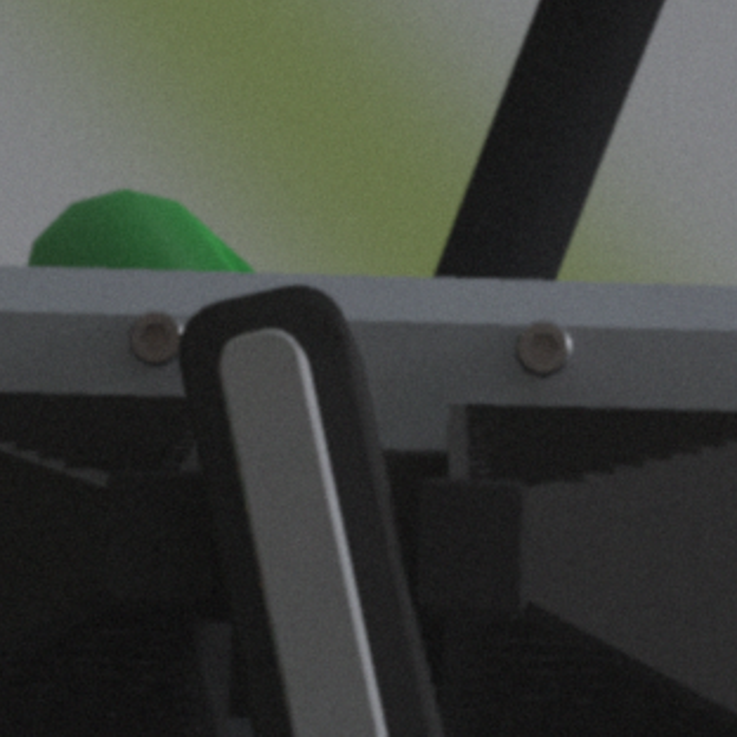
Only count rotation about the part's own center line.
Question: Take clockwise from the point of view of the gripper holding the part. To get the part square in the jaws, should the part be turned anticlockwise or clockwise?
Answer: anticlockwise
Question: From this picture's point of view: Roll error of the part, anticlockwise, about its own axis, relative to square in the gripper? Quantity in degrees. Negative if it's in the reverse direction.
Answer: 14
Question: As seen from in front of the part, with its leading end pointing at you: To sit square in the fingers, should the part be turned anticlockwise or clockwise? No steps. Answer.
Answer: clockwise
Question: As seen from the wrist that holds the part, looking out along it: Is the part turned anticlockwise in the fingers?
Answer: no
